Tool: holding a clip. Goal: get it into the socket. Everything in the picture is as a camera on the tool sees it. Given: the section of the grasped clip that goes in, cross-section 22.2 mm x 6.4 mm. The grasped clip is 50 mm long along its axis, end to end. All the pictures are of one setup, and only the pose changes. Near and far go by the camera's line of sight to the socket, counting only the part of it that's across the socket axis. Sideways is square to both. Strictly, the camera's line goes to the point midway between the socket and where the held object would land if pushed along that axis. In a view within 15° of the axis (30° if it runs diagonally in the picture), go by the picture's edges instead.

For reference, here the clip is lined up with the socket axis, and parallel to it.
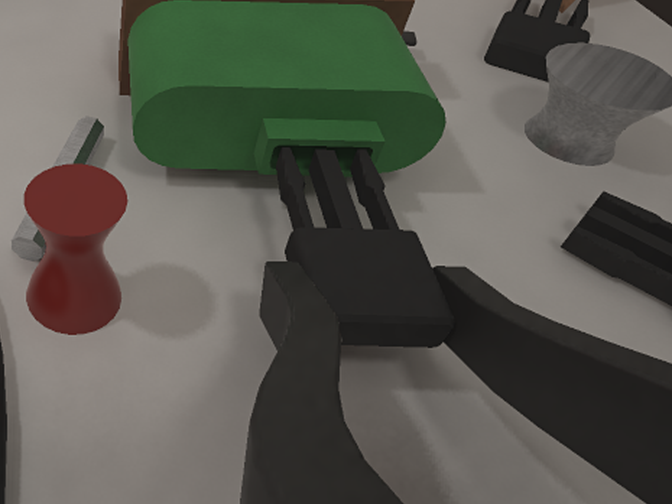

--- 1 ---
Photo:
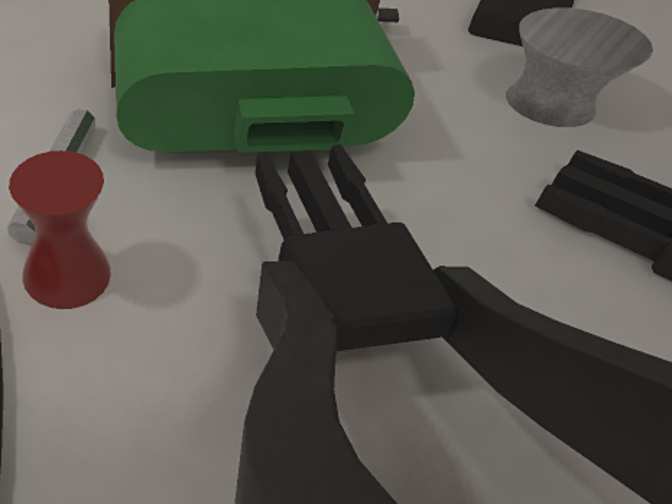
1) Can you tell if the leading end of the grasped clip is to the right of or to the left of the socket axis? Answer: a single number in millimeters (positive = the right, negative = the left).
-1.1

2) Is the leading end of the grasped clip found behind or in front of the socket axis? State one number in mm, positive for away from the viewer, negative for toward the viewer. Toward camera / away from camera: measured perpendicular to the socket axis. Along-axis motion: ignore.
-2.2

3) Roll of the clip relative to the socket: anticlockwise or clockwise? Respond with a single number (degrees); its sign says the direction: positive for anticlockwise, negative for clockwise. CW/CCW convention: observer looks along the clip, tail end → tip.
1

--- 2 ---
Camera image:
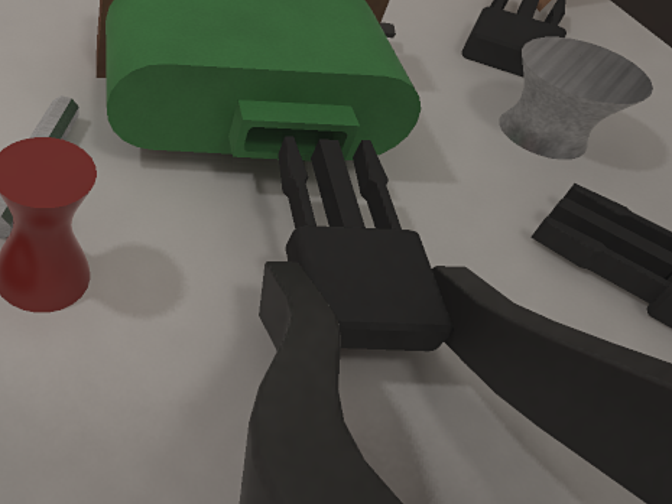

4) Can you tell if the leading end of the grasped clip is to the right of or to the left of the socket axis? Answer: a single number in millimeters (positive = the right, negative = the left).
5.7

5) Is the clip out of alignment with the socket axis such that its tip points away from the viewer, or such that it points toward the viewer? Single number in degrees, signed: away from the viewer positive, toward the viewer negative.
-5

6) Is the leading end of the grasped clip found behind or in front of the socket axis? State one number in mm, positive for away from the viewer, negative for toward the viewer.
2.9

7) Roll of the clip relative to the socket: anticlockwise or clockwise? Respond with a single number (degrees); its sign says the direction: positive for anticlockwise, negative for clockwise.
0

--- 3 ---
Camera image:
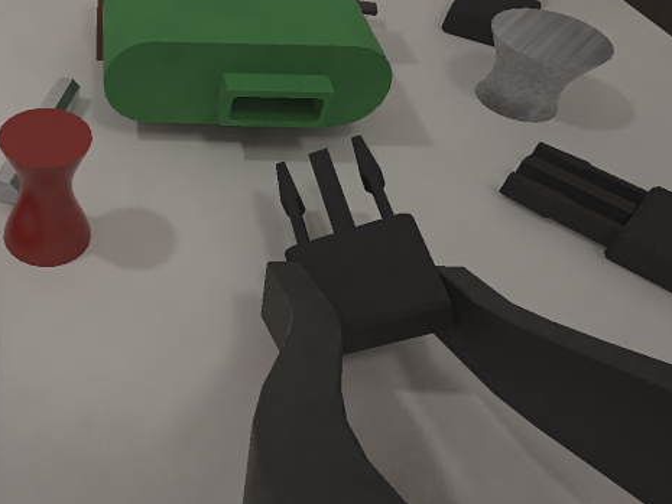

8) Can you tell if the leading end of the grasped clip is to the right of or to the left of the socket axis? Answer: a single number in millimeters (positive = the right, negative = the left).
6.3

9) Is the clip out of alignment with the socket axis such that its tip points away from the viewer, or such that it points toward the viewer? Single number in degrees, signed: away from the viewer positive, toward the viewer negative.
0

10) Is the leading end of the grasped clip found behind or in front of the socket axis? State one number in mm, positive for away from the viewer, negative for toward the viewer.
3.1

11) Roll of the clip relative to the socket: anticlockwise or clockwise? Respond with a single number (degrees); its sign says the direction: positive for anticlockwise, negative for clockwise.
29

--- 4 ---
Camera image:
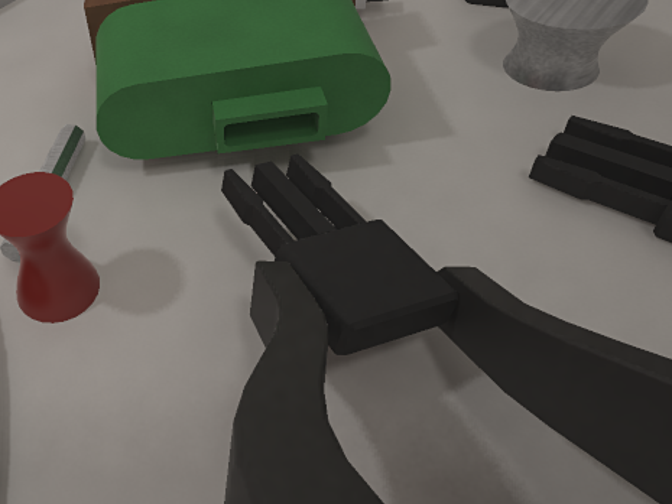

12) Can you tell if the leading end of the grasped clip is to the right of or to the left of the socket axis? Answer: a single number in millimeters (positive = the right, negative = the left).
-5.0

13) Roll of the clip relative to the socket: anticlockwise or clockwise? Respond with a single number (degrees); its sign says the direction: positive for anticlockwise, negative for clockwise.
-12

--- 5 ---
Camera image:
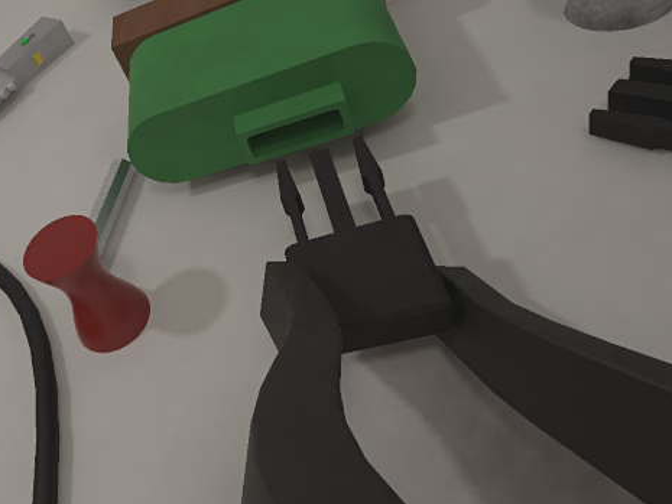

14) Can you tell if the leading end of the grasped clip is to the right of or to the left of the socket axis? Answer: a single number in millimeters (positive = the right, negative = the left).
4.3

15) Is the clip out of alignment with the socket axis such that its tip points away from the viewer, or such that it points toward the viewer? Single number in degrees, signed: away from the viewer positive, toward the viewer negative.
-1

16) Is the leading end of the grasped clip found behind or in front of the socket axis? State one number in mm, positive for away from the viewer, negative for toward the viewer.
-0.5

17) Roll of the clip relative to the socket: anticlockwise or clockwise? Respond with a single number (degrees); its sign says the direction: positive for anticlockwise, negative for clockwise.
-1

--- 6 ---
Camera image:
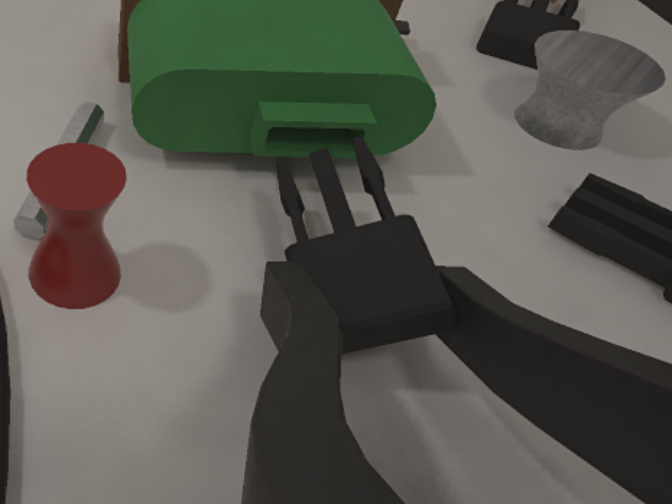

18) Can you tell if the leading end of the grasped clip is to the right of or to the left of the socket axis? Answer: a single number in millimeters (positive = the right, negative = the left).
0.0

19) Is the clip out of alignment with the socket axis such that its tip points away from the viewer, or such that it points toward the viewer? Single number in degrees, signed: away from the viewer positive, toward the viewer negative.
0

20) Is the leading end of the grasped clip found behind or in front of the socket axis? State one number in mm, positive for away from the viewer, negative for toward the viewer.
0.0

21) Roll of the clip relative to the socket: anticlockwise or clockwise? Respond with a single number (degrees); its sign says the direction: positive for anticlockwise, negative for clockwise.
26

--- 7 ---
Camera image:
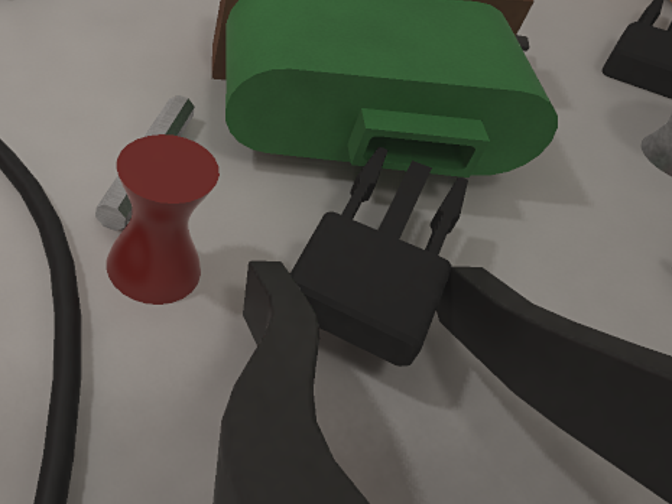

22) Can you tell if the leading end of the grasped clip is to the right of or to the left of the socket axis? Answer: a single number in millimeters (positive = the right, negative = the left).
-1.2

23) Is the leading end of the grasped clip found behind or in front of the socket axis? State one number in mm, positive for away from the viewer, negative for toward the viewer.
1.8

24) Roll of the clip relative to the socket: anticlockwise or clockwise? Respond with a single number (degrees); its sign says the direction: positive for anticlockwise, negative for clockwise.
0
